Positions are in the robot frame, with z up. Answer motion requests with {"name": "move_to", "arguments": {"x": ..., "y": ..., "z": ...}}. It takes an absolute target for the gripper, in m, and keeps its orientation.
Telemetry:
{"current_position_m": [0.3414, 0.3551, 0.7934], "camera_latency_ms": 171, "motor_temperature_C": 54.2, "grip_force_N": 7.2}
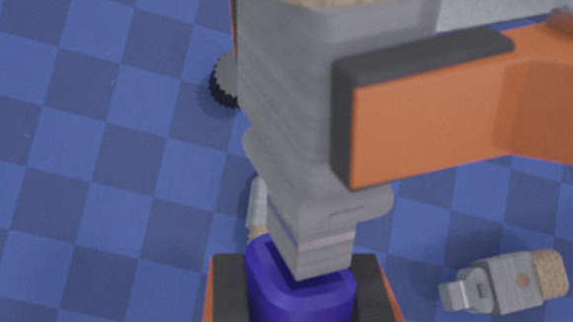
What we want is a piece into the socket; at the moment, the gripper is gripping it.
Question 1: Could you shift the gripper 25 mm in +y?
{"name": "move_to", "arguments": {"x": 0.3414, "y": 0.3801, "z": 0.7934}}
